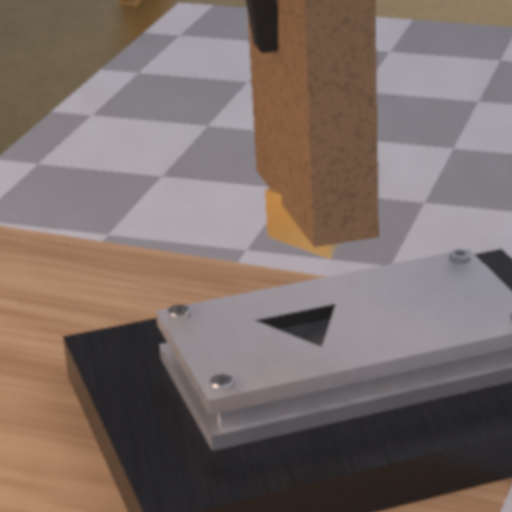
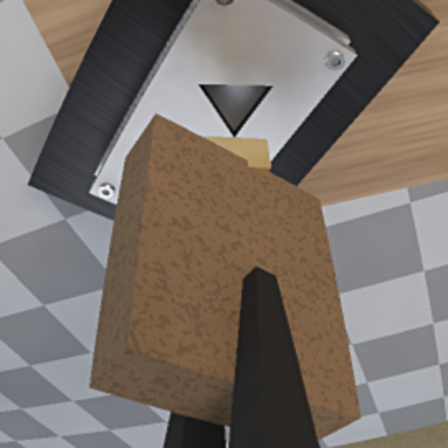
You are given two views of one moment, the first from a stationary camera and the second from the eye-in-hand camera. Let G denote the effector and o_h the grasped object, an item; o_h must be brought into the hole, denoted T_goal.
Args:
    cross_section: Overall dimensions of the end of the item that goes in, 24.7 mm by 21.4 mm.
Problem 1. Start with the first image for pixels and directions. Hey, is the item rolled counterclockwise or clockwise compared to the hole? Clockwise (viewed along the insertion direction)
clockwise

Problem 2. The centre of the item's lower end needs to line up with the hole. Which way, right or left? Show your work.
Tip at [315, 240], hole at [304, 323]
Gap along the axis ≈ 26.9 mm
Pushed straight in, it lands at [318, 322]
Its miss has a component of 14.6 px right
Scale that way ≈ 3.41 px/mm
Offset = 14.6 / 3.41 = 4.3 mm
So: left

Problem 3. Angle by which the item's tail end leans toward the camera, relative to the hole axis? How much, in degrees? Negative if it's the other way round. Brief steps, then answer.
If it were straight, the item would be seen about 63° from end-on
It's seen about 66° from end-on
Its tail end leans 66 - 63 = 3° away from the camera, so its tip points toward the camera
So: -3
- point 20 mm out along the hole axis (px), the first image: [301, 262]
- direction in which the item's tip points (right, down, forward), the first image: [0.02, 0.87, 0.49]
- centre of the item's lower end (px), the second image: [225, 154]
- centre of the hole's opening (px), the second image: [235, 103]
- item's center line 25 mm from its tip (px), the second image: [227, 209]
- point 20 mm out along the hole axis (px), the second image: [235, 135]
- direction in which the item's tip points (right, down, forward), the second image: [-0.02, -0.73, 0.69]
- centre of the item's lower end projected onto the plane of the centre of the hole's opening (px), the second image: [225, 109]
